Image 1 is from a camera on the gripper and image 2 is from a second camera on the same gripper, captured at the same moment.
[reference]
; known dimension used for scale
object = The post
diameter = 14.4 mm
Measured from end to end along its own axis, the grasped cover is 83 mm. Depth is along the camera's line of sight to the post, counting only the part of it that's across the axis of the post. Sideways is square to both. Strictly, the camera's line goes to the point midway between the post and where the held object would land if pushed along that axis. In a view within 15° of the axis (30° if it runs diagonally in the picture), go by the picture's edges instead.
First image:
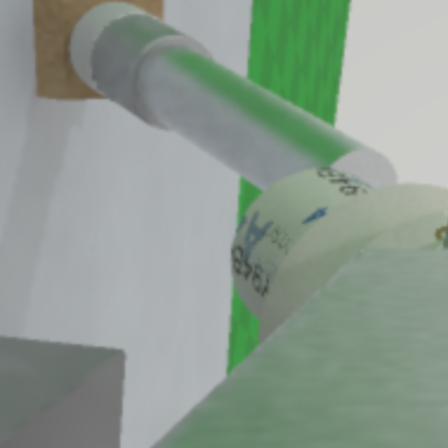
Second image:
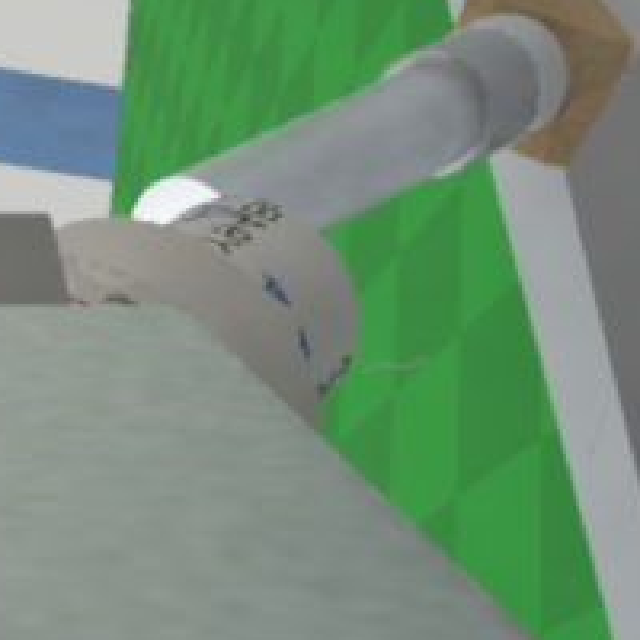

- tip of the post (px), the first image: (358, 195)
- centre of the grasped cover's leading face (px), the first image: (312, 249)
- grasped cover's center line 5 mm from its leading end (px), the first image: (328, 263)
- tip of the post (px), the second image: (185, 241)
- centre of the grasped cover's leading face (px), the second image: (248, 306)
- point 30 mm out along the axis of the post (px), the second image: (18, 328)
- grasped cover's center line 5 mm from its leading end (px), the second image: (226, 325)
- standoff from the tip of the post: 10 mm
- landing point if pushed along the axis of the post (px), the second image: (298, 276)
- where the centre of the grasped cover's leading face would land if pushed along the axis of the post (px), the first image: (274, 223)
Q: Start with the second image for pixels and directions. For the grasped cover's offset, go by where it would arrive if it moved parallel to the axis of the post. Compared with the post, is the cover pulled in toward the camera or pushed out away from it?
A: Pulled in
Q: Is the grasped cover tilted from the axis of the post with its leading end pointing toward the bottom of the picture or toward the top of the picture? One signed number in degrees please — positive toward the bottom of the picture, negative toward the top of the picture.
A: -5.2
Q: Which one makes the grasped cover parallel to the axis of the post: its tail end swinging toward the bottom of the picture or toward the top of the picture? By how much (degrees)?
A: up, 5.2 degrees
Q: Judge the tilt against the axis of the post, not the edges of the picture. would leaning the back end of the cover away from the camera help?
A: yes
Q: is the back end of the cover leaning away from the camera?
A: no
